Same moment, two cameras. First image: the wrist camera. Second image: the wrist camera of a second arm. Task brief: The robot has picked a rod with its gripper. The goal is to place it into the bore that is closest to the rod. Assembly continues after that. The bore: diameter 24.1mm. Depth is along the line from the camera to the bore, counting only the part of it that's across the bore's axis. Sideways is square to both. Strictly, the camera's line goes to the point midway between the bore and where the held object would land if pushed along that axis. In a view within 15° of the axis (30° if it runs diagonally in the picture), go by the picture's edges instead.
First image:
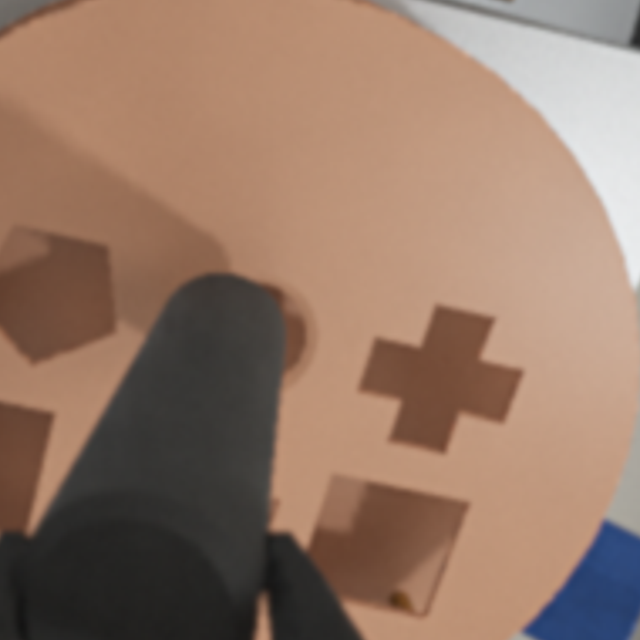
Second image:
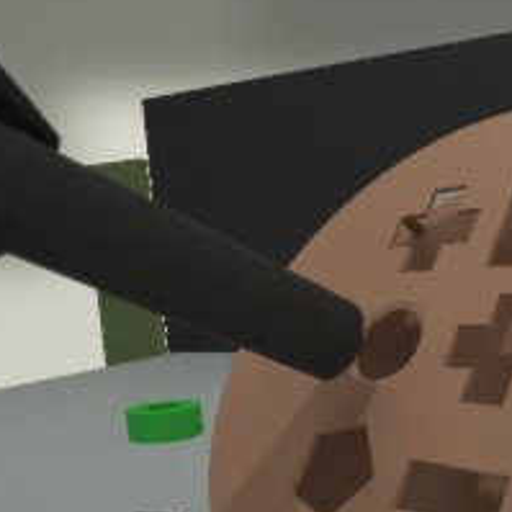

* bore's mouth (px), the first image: (246, 338)
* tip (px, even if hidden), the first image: (222, 332)
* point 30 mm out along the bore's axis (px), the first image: (262, 408)
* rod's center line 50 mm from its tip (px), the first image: (193, 422)
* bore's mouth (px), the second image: (385, 342)
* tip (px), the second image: (340, 342)
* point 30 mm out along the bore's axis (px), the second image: (320, 285)
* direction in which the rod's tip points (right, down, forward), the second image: [0.71, 0.29, 0.64]
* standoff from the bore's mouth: 12 mm
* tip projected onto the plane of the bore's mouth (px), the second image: (364, 362)
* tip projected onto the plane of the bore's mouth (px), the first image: (218, 308)

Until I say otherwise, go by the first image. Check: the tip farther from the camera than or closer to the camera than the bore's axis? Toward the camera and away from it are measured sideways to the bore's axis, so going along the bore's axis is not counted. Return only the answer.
closer

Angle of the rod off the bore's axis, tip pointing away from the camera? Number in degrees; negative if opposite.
10

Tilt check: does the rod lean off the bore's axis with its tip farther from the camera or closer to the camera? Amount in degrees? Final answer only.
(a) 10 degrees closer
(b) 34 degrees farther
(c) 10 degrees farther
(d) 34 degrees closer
c

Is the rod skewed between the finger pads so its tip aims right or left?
right

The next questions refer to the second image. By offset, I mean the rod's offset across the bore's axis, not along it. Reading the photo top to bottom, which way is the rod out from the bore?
Toward the bottom

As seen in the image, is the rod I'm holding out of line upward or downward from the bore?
downward
